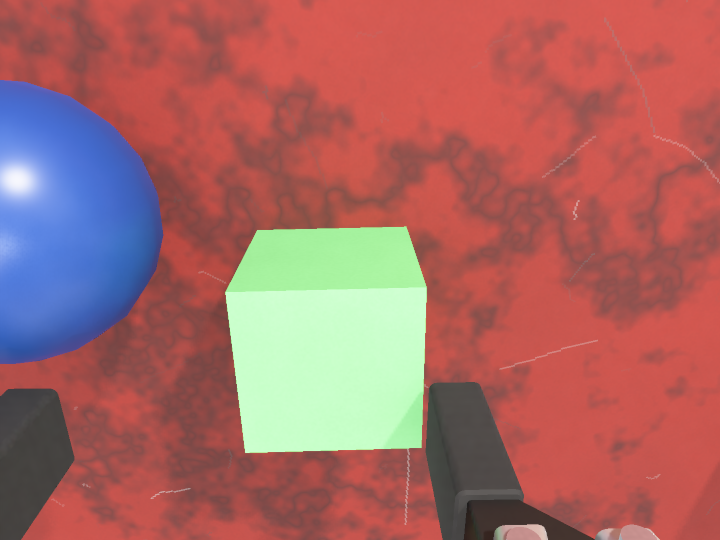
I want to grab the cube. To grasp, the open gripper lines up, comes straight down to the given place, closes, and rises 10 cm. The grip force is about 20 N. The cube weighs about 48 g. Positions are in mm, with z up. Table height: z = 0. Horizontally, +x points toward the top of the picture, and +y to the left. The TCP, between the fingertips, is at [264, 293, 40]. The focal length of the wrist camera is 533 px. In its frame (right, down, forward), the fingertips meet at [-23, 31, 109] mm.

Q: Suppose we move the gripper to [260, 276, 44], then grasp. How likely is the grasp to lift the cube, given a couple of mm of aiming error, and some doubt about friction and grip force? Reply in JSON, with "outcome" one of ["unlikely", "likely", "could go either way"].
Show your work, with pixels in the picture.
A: Open fingertips: [149, 455] and [515, 449]
Their height above the table: 44 mm
Way in: clear.
Between the pads: nothing. They close 7 mm short of it.
Answer: {"outcome": "unlikely"}

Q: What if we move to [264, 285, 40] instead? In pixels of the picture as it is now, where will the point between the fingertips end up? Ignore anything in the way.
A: [291, 422]

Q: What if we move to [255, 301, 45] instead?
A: [210, 476]
